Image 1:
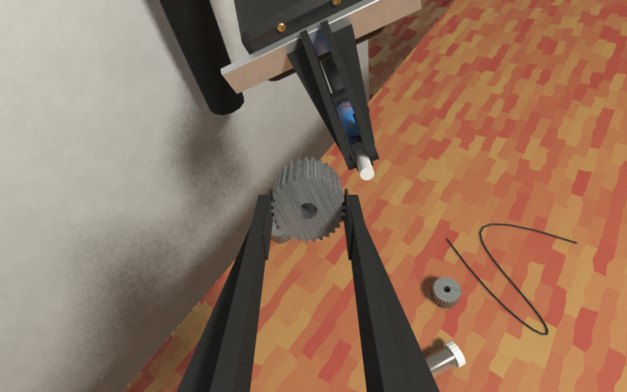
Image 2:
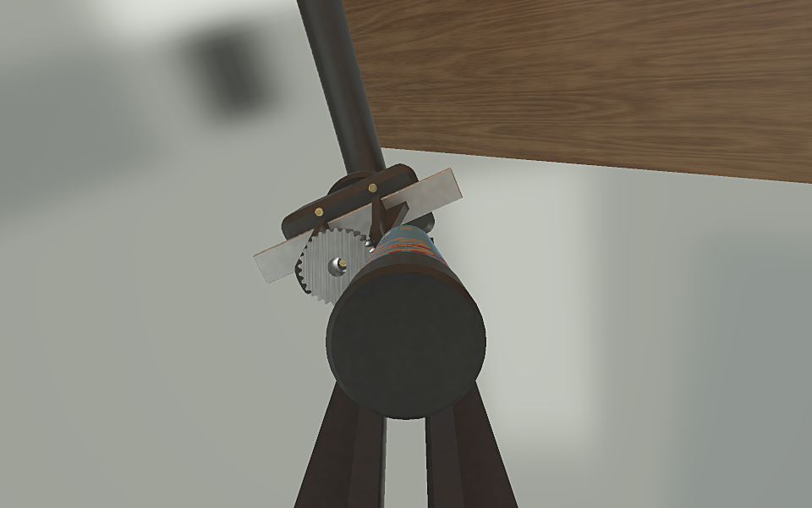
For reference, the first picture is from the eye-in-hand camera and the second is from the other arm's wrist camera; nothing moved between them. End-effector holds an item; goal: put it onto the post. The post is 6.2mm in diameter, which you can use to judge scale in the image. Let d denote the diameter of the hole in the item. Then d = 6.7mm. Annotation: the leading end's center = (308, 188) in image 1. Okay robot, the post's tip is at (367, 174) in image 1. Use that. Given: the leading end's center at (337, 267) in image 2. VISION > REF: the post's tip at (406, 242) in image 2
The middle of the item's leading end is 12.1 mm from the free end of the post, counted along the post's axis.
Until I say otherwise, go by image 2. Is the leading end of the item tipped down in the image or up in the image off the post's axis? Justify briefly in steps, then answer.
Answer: Leading end at (337, 267)
10 mm back along its center line: (341, 265)
If it were straight, that would be at (341, 263)
The difference has a component of 1.6 px down in the image
At about 2.66 px/mm, that's 1.6 / 2.66 = 0.6 mm
Its back end leans asin(0.6 / 10) = 3° that way, so its leading end points up in the image
So: Up
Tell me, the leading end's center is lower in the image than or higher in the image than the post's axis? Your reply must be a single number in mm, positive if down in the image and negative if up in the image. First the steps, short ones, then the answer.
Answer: Leading end at (337, 267), post at (406, 242)
Gap along the axis ≈ 12.1 mm
Pushed straight on, it lands at (331, 272)
Its miss has a component of 30.6 px down in the image
Scale that way ≈ 3.08 px/mm
Offset = 30.6 / 3.08 = 9.9 mm
So: 9.9
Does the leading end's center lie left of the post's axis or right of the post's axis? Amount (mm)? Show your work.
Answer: Leading end at (337, 267), post at (406, 242)
Gap along the axis ≈ 12.1 mm
Pushed straight on, it lands at (331, 272)
Its miss has a component of 74.9 px left
Scale that way ≈ 3.1 px/mm
Offset = 74.9 / 3.1 = 24.2 mm
So: Left, 24.2 mm
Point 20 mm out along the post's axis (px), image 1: (374, 196)
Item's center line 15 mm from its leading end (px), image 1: (308, 205)
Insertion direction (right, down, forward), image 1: [-0.01, -0.50, 0.87]
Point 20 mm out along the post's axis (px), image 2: (406, 237)
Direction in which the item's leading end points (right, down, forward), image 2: [-0.02, 0.05, -1.00]
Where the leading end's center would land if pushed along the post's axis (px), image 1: (308, 175)
